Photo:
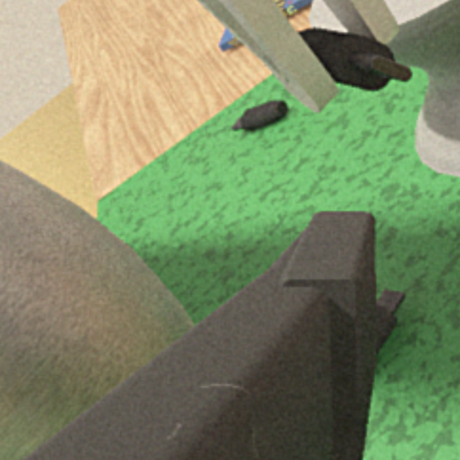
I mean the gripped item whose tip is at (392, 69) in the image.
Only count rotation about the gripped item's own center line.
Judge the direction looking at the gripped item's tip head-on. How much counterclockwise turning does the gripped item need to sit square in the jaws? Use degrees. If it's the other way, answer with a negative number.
-28
